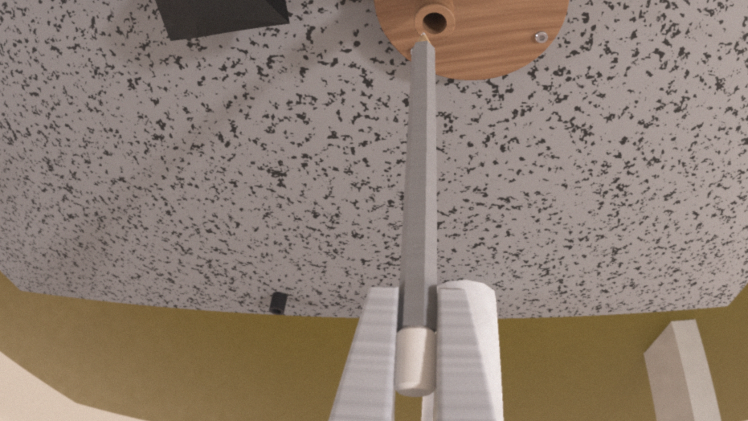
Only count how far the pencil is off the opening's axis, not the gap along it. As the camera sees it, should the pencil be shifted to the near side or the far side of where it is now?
the near side

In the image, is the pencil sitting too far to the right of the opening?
No

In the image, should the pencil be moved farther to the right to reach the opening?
Yes

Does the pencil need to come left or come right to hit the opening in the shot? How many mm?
Right, 5 mm

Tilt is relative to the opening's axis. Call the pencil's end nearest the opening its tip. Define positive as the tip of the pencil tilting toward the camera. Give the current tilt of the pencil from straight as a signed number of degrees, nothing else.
4

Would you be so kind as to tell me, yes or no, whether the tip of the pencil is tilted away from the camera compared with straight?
No

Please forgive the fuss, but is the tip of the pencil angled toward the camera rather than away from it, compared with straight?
Yes
